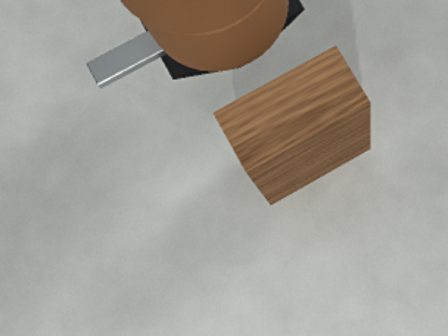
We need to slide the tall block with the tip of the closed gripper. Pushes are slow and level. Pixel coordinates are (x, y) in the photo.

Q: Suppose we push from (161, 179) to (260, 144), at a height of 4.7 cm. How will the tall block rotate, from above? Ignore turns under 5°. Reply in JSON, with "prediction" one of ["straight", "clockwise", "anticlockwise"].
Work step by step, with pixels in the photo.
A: In the photo, it goes mostly right.
The center of mass is at (300, 133).
The push's line passes through the center of mass.
Pushing right, through the center of mass, slides it with almost no turn.
Answer: {"prediction": "straight"}
